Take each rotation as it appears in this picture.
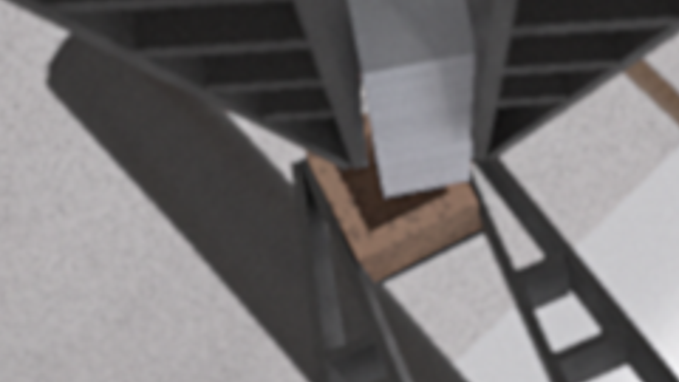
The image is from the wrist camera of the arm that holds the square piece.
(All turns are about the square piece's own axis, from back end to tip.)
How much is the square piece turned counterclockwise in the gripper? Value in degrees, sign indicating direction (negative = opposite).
7
